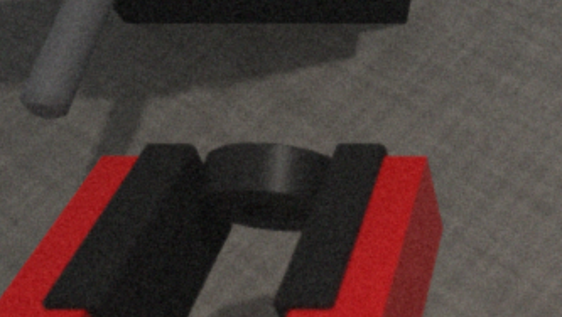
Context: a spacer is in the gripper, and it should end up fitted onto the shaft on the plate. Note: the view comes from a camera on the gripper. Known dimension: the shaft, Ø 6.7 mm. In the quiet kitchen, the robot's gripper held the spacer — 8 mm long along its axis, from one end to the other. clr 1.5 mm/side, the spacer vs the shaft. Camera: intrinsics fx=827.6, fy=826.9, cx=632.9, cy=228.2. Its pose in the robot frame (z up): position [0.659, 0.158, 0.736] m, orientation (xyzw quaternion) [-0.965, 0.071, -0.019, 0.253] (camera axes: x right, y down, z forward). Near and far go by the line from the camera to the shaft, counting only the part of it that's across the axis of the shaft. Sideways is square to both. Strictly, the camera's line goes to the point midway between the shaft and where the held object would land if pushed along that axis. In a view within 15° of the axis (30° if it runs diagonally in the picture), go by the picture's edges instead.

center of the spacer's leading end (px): x=280, y=167
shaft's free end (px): x=41, y=110
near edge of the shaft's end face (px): x=42, y=103
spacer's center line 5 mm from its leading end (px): x=277, y=197
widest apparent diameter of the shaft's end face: 33 px
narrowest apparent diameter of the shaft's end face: 13 px
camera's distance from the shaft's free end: 16.4 cm
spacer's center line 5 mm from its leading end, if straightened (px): x=274, y=194
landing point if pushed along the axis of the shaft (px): x=290, y=127

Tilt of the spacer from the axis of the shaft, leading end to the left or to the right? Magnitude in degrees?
left, 8°

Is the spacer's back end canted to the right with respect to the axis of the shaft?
yes

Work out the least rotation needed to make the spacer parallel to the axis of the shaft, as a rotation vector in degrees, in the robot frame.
[-13, 2, -1]

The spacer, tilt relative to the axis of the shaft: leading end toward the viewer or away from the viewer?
toward

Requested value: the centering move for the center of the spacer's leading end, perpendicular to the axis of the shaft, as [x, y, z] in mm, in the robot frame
[-37.8, 5.6, 4.5]

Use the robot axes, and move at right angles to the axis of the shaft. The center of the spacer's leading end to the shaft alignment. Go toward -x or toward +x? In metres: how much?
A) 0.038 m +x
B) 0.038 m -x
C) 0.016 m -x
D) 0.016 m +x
B

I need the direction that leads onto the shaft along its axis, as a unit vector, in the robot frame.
[0.15, 0.99, 0.00]
